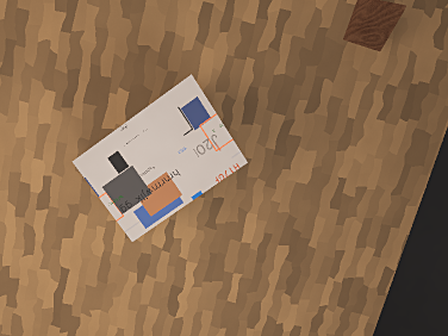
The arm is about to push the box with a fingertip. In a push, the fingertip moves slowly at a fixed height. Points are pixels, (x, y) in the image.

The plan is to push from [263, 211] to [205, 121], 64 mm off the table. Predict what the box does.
It slides, and turns counterclockwise by about 35° (seen from above).
